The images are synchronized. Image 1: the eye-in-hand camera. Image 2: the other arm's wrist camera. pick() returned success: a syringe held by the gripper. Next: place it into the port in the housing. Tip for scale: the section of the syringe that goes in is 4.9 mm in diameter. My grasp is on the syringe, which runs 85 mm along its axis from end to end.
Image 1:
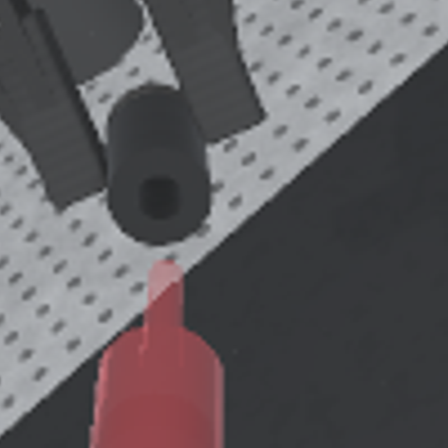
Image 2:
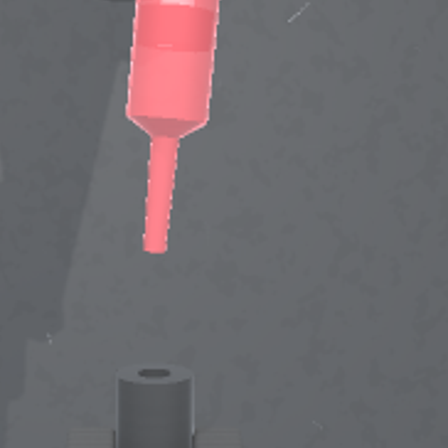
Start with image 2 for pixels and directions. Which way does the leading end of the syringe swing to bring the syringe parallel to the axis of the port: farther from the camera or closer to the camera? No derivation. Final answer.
Farther
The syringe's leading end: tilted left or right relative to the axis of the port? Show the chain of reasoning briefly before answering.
Leading end at (154, 251)
30 mm back along its center line: (170, 78)
If it were straight, that would be at (154, 77)
The difference has a component of 15.8 px right
At about 5.8 px/mm, that's 15.8 / 5.8 = 2.7 mm
Its back end leans asin(2.7 / 30) = 5° that way, so its leading end points left
So: Left
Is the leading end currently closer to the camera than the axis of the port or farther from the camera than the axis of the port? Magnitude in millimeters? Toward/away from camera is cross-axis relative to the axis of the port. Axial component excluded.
0.0 mm
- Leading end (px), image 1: (166, 272)
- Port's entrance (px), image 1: (160, 197)
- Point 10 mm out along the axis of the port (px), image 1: (162, 229)
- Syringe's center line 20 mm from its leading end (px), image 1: (161, 361)
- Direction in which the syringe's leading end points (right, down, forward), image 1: [0.04, -0.58, 0.81]
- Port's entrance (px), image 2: (154, 373)
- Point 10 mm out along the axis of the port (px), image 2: (154, 320)
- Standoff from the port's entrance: 22.7 mm
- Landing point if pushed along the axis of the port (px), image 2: (154, 373)
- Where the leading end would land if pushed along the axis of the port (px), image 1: (160, 197)
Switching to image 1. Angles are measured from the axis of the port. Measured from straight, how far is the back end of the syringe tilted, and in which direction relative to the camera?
4°, away from the camera
